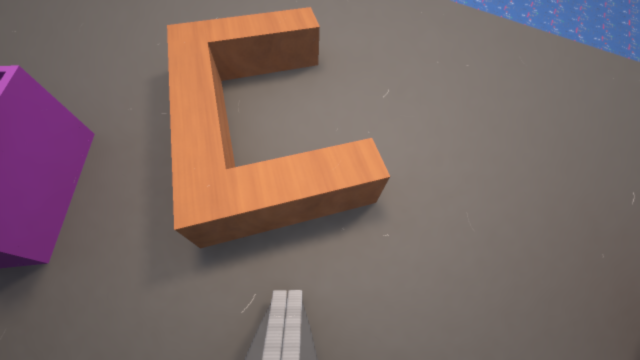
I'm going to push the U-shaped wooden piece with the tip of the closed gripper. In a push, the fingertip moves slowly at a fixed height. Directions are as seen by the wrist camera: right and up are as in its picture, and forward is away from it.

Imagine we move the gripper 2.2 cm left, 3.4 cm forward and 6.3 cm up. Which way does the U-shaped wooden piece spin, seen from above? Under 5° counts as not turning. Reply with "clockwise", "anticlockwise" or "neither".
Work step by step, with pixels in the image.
The push goes from [287, 295] to [258, 166].
In the image, it goes mostly up.
The center of mass is at [244, 111]. Projected to the push's height, it's at [247, 122].
The push's line passes through the center of mass.
Pushing up, through the center of mass, slides it with almost no turn.
Answer: neither
